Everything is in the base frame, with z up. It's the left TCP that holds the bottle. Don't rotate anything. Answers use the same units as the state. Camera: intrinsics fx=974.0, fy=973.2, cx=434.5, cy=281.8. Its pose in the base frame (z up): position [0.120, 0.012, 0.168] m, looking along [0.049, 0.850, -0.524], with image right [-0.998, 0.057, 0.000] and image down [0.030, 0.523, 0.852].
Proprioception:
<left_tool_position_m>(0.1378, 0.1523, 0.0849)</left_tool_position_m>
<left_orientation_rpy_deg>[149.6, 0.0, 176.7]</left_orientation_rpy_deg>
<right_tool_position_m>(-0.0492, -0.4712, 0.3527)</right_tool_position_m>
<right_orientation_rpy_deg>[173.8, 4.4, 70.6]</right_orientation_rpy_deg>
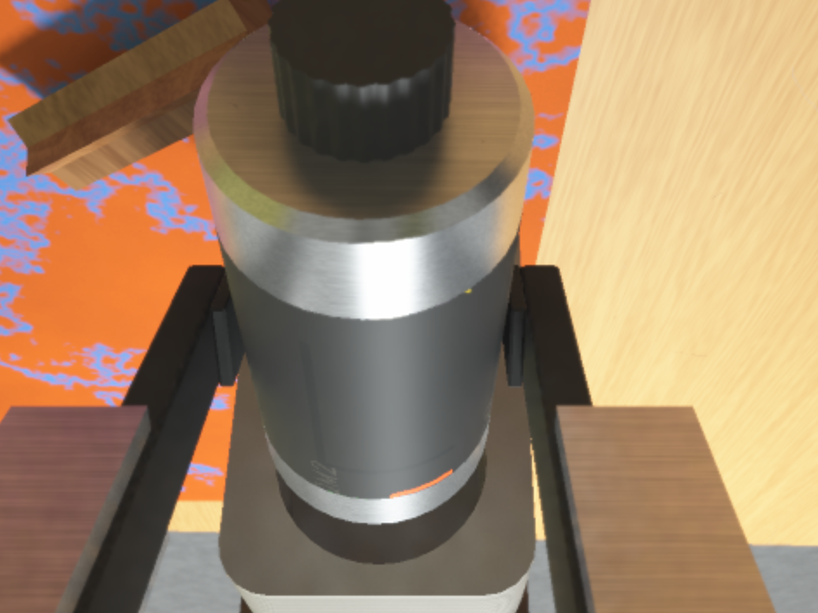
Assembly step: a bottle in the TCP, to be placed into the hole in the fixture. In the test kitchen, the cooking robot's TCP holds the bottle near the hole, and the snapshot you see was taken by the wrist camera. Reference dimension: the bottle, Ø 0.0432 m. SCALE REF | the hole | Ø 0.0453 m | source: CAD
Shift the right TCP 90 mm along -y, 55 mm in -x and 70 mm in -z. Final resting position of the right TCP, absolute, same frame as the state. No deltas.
(-0.1042, -0.5612, 0.2827)
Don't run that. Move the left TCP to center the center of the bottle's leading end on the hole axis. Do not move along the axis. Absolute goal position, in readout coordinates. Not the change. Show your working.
Now at (0.1378, 0.1523, 0.0849)
Move by (0.0002, 0.0000, -0.0006)
x: 0.1378 + 0.0002 = 0.1380
y: 0.1523 + 0.0000 = 0.1523
z: 0.0849 - 0.0006 = 0.0843
So: (0.1380, 0.1523, 0.0843)
